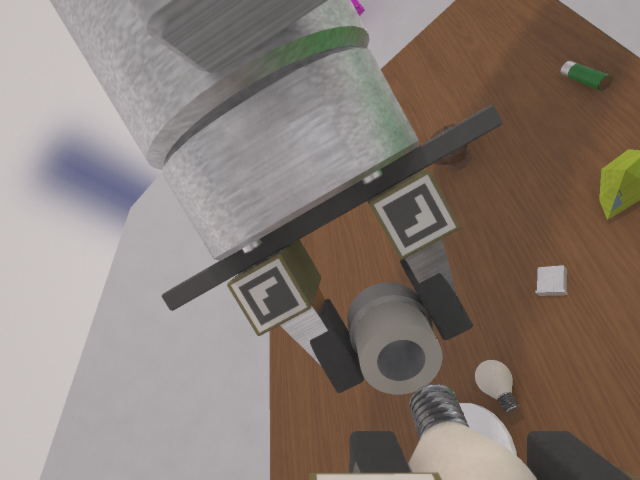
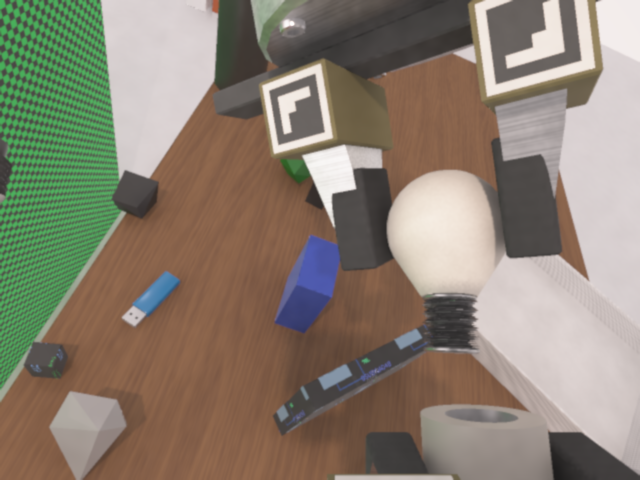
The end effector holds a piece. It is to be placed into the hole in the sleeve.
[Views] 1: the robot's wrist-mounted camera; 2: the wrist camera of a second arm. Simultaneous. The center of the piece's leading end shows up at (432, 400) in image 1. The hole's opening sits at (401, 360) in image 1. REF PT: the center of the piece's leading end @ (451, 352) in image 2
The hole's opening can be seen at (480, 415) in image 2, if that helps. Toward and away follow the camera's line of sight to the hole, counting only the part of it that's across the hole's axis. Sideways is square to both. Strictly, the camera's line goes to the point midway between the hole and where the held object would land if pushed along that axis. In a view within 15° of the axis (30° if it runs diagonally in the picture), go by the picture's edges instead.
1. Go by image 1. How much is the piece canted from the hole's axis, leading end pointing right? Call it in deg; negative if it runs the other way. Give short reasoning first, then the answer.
Leading end at (432, 400)
20 mm back along its center line: (458, 474)
If it were straight, that would be at (460, 469)
The difference has a component of 3.8 px left
At about 4.92 px/mm, that's 3.8 / 4.92 = 0.8 mm
Its rear end leans asin(0.8 / 20) = 2° that way, so its leading end points right
So: 2

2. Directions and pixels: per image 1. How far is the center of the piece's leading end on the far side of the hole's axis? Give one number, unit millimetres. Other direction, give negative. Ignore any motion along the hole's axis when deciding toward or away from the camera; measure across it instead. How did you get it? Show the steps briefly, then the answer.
Image 1: leading end at (432, 400), hole at (401, 360)
Image 2: leading end at (451, 352), hole at (480, 415)
Let g be the gap along the axis, d the offset away from image 1's camera, and s the offset to the right in image 1
s ≈ 3.8 mm
In image 1 it looks 11.2 mm out along the axis: 0.61 g + 0.79 d - 0.02 s = 11.2
In image 2 it looks 12.0 mm out along the axis: 0.98 g + 0.17 d - 0.03 s = 12.0
Solving: g = 11.4 mm, d = 5.5 mm
So: 5.5

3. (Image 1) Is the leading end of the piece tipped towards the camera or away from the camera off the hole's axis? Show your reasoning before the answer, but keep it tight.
If it were straight, the piece would be seen about 43° from end-on
It's seen about 47° from end-on
Its rear end leans 47 - 43 = 4° away from the camera, so its leading end points towards the camera
So: towards

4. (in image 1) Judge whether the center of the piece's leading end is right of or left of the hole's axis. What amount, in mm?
right, 3.8 mm

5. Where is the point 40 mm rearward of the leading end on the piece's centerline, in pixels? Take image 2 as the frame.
(444, 180)

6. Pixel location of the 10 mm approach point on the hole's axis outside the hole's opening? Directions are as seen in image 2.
(476, 361)

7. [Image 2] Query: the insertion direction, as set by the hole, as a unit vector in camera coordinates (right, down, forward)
[0.00, 0.98, -0.22]

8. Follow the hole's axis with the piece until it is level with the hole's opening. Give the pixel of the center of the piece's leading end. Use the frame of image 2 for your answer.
(455, 409)

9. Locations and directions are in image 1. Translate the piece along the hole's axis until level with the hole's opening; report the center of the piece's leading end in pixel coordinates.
(420, 371)
